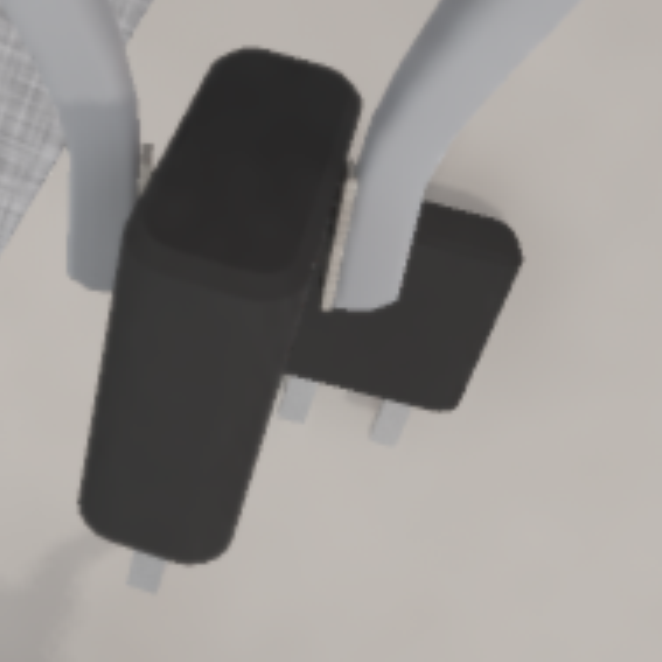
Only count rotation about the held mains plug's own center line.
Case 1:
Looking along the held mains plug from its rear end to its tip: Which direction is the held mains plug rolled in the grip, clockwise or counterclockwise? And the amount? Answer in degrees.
Clockwise, 14°
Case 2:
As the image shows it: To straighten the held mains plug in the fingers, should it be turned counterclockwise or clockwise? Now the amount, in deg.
Counterclockwise, 14°
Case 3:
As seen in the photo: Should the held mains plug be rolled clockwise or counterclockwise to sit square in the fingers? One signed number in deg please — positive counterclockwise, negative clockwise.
14
